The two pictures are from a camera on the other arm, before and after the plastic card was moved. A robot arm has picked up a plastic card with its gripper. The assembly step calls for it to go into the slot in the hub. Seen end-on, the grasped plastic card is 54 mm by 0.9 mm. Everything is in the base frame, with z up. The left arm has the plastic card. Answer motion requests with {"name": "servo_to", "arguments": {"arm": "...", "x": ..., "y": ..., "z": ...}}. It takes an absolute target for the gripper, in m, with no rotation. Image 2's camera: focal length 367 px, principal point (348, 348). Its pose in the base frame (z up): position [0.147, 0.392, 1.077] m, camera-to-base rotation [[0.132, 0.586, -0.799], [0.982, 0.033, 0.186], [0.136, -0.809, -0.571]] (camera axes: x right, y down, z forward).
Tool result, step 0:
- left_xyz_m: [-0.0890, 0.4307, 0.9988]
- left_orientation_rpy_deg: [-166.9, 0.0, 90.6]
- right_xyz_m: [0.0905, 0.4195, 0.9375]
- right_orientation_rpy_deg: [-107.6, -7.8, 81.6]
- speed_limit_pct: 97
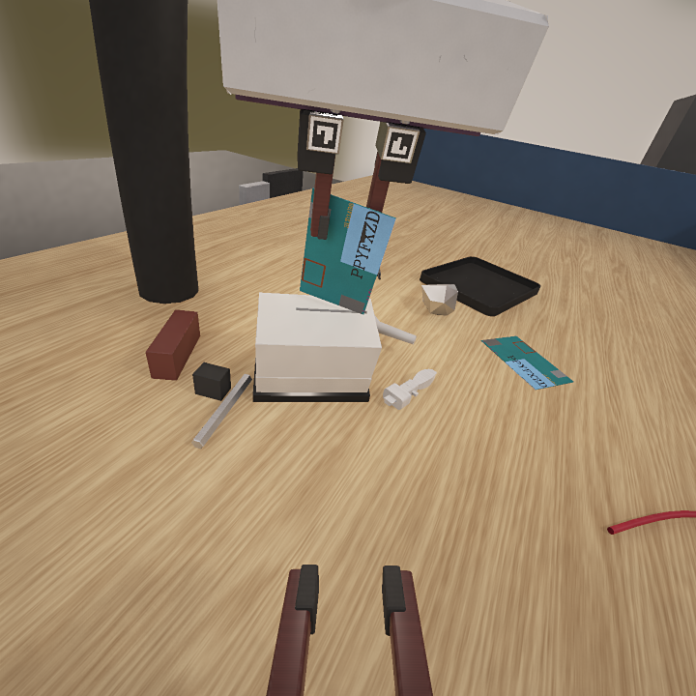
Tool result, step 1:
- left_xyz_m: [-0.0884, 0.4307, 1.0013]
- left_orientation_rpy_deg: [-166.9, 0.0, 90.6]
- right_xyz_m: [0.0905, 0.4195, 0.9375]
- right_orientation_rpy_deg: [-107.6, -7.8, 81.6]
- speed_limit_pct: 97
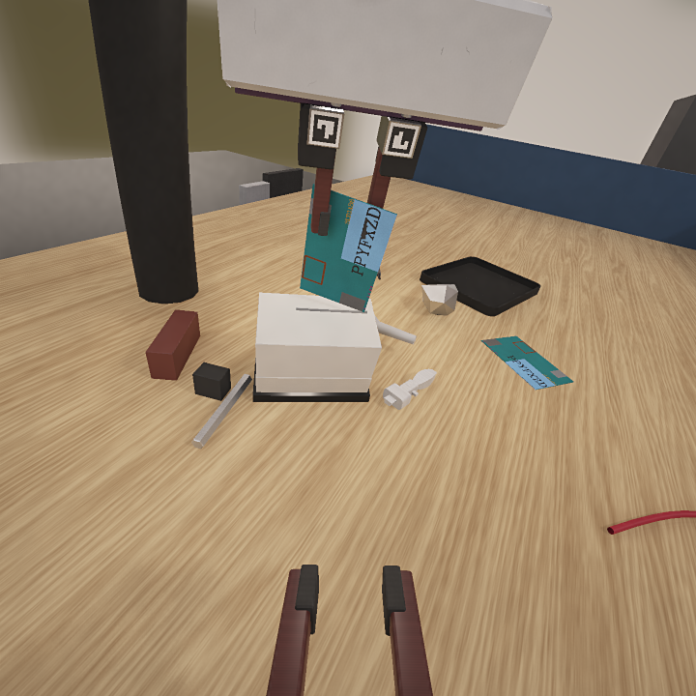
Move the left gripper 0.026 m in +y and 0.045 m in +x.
{"name": "servo_to", "arguments": {"arm": "left", "x": -0.0434, "y": 0.4567, "z": 1.0013}}
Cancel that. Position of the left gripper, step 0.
[-0.0890, 0.4307, 0.9988]
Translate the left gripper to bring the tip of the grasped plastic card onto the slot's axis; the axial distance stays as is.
{"name": "servo_to", "arguments": {"arm": "left", "x": -0.0829, "y": 0.4313, "z": 1.0001}}
